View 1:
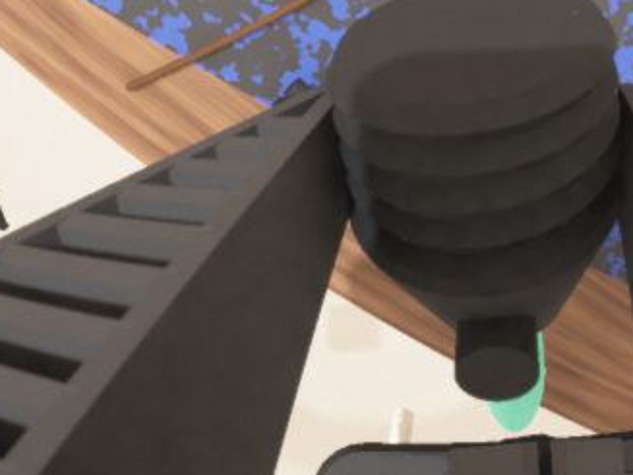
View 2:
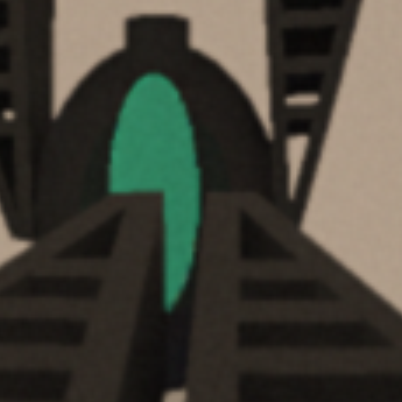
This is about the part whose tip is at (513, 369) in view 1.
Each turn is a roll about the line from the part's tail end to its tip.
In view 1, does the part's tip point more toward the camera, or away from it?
away
